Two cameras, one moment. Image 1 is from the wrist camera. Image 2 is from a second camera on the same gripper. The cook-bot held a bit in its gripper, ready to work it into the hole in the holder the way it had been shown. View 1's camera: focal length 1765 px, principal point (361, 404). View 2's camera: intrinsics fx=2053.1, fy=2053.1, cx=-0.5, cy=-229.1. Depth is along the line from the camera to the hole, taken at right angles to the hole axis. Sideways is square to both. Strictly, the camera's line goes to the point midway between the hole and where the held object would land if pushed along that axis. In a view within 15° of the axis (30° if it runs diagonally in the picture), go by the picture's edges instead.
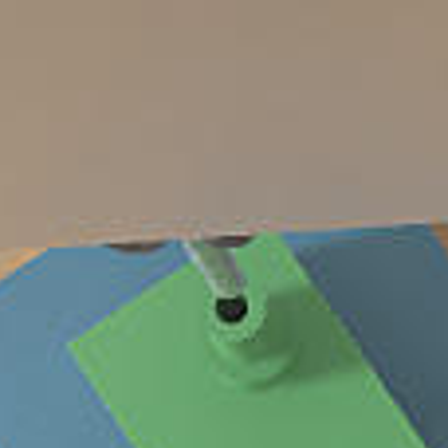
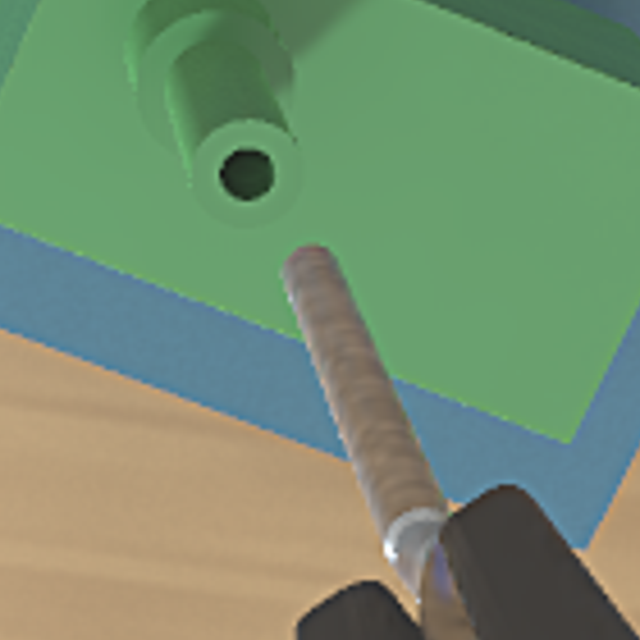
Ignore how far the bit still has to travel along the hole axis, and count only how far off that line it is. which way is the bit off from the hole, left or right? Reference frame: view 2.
right

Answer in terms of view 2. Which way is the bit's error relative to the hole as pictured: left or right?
Right

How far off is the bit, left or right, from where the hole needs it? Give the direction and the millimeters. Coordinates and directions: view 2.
1.4 mm right
